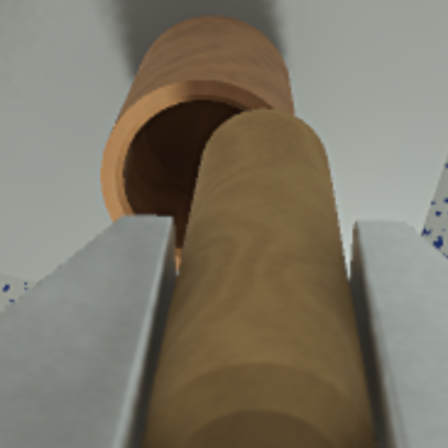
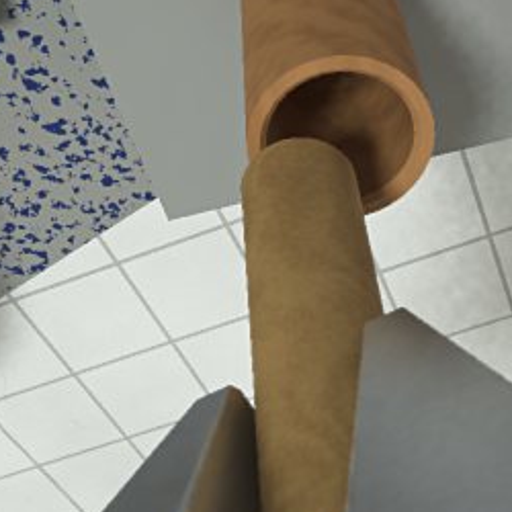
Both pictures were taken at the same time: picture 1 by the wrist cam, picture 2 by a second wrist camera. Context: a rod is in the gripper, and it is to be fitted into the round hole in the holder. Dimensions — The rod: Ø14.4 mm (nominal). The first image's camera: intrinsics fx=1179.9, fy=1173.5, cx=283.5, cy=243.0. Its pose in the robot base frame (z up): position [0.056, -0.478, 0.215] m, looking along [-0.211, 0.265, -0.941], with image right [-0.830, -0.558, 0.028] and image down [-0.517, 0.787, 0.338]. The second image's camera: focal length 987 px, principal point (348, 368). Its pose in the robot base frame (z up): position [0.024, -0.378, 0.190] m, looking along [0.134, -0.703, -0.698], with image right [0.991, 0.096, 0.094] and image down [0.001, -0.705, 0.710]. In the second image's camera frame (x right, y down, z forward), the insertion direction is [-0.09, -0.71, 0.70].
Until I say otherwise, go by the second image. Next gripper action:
Shift the rod 5.9 mm right and 4.2 mm towards the camera. Then slide it straight in.
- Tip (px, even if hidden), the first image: (265, 166)
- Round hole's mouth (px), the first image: (202, 179)
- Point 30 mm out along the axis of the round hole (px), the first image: (190, 275)
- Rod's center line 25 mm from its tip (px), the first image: (263, 239)
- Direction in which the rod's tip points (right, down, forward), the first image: [-0.01, -0.33, 0.94]
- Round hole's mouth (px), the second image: (341, 143)
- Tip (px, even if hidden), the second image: (297, 179)
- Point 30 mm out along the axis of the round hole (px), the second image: (367, 306)
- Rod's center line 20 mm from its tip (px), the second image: (311, 281)
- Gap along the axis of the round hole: 0.3 mm
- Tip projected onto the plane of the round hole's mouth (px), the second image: (297, 178)
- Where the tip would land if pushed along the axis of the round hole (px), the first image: (265, 166)
